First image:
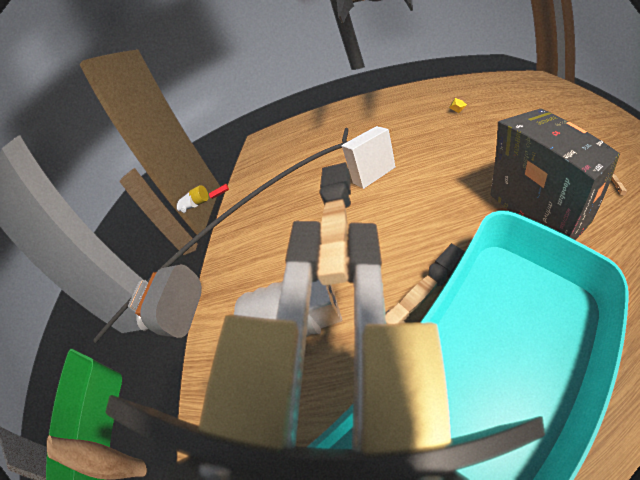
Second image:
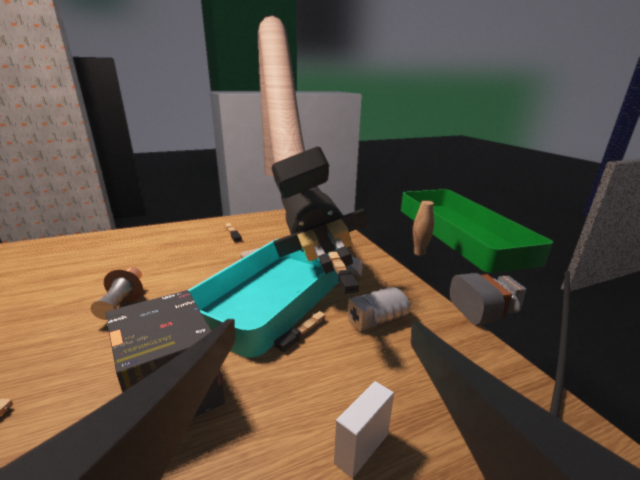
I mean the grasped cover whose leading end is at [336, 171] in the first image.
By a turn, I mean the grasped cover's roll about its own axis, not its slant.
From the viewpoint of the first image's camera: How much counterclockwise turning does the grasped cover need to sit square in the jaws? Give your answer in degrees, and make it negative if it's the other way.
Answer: -17
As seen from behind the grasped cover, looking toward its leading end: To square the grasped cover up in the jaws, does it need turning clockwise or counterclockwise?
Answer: clockwise
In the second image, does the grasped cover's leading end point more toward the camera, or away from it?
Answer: toward
